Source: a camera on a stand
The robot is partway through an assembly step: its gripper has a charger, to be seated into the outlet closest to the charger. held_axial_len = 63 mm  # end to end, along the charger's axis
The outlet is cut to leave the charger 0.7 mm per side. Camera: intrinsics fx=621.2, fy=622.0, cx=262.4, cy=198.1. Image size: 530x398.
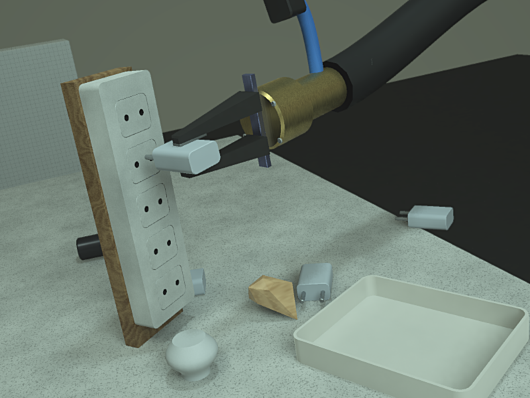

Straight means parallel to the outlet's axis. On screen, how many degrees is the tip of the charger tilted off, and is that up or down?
2.8°, up
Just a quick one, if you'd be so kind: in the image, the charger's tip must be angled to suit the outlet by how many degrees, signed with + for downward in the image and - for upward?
+2.8°
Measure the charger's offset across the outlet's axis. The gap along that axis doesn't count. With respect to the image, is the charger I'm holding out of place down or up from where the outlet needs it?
up
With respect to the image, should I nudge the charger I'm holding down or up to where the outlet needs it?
down
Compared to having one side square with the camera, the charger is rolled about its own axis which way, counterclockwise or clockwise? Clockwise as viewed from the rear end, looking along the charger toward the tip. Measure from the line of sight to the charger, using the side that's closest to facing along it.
Counterclockwise
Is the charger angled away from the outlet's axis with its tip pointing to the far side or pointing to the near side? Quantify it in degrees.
Far side, 10.4°
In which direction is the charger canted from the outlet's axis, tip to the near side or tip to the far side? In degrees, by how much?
Far side, 10.4°
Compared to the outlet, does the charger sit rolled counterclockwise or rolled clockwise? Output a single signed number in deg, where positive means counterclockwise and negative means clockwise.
4.3
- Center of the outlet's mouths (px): (144, 161)
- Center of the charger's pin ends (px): (154, 152)
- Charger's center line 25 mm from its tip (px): (173, 154)
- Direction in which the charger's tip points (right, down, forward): [-0.75, -0.10, 0.66]
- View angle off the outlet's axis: 48.1°
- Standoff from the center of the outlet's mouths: 11.1 mm
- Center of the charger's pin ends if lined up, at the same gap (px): (153, 161)
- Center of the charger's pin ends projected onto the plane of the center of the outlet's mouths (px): (144, 152)
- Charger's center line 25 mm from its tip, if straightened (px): (177, 153)
